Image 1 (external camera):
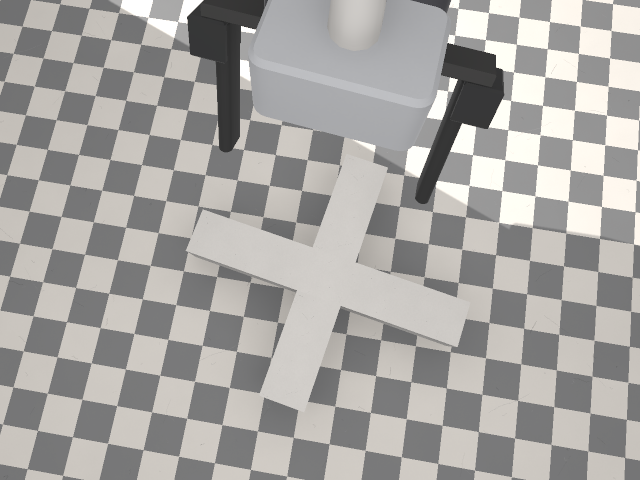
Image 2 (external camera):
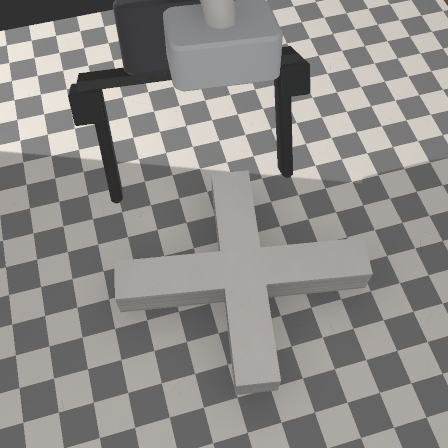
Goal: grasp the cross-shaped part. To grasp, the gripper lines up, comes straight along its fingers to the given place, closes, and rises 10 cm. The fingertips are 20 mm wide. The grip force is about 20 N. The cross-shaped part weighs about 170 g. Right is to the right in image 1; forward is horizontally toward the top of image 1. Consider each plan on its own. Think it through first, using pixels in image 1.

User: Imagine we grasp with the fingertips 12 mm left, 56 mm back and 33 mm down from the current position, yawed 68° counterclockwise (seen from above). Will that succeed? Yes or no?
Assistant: Open fingertips: (252, 342) and (356, 206)
Their height above the table: 7 mm
Way in: a finger hits the cross-shaped part at (339, 174).
Answer: No

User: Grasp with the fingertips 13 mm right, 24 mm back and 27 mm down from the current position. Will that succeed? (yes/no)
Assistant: Open fingertips: (263, 198) and (429, 242)
Their height above the table: 12 mm
Way in: clear.
The fingers overlap it by 19 mm from their tips.
Width at the pads: 27 mm
Once gripped, the pads press on it head-on.
Weight: about 170 g
Center of mass: (326, 278)
The pads can hold that.
Answer: yes

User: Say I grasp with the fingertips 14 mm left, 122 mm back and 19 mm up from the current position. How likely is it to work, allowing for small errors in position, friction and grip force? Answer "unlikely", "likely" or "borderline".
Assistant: Open fingertips: (191, 364) and (403, 425)
Their height above the table: 59 mm
Way in: clear.
Between the pads: nothing. They close 35 mm short of it.
Answer: unlikely

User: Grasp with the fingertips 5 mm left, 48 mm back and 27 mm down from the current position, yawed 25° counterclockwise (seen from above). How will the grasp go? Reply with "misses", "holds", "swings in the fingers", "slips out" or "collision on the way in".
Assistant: Open fingertips: (229, 273) and (401, 243)
Their height above the table: 12 mm
Way in: a finger hits the cross-shaped part at (216, 246).
Answer: collision on the way in

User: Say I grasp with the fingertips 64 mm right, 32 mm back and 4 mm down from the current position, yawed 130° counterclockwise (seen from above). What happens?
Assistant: Open fingertips: (395, 144) and (480, 311)
Their height above the table: 35 mm
Way in: clear.
Between the pads: nothing. They close 8 mm short of it.
Answer: The fingers miss it, and close on air.
